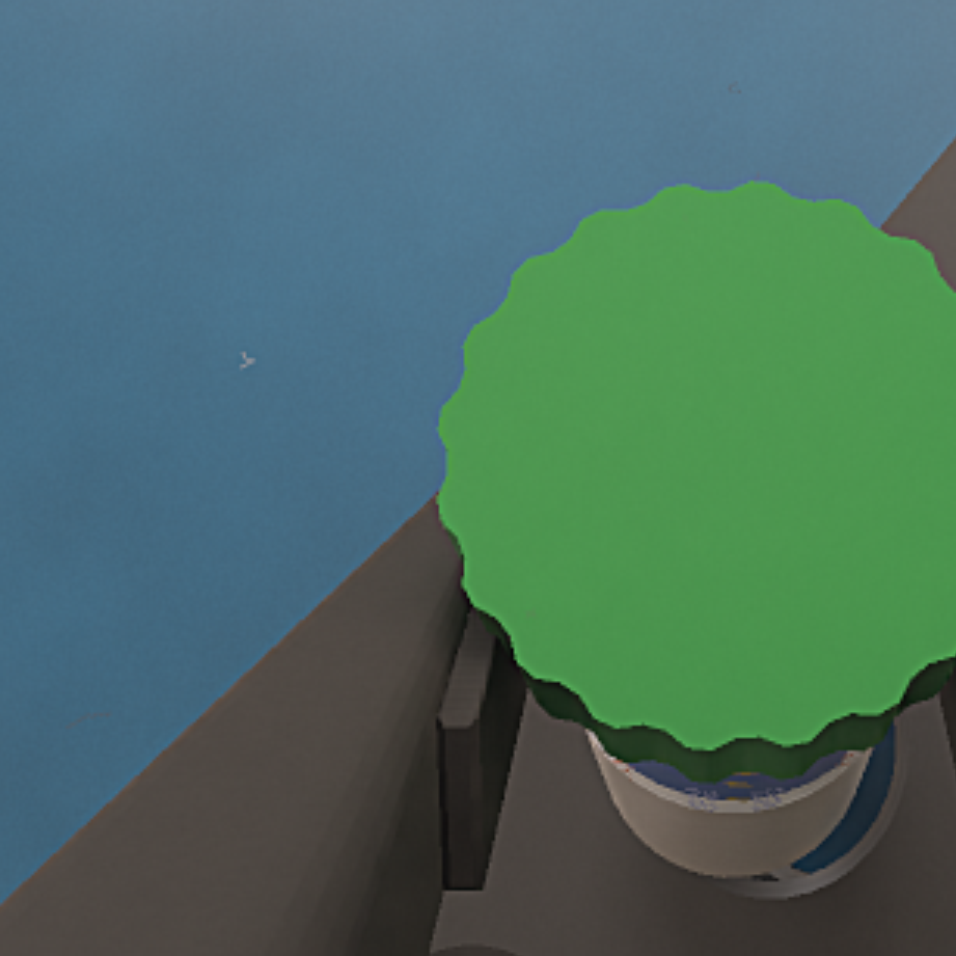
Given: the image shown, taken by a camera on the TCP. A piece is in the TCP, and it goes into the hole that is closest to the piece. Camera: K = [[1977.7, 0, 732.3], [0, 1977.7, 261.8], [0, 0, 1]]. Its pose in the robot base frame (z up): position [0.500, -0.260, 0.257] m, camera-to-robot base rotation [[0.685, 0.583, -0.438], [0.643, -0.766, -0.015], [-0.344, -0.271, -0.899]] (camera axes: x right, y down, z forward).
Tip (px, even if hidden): [732, 742]
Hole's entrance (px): [767, 745]
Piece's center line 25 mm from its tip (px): [732, 697]
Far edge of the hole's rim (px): [649, 726]
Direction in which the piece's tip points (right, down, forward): [0.00, 0.39, 0.92]
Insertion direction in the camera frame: [0.34, 0.27, 0.90]
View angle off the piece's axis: 9.4°
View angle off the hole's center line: 19.4°
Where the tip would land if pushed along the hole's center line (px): [767, 747]

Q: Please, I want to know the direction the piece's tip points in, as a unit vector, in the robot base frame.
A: [-0.18, -0.31, -0.93]

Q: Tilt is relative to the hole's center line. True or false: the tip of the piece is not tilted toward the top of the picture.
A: True

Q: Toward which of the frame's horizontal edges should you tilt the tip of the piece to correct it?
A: Toward the top edge

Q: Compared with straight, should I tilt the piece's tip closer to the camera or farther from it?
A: Closer to the camera.
